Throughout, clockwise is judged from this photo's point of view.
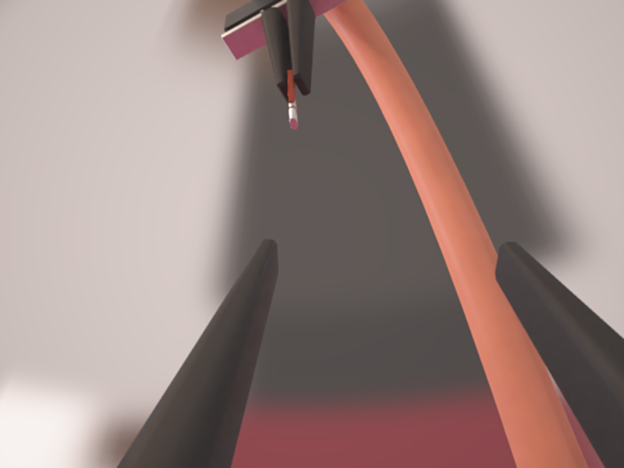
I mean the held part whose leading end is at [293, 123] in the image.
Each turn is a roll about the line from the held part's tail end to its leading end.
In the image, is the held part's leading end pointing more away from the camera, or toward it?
toward
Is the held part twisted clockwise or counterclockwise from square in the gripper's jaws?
clockwise
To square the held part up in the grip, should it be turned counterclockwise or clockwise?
counterclockwise
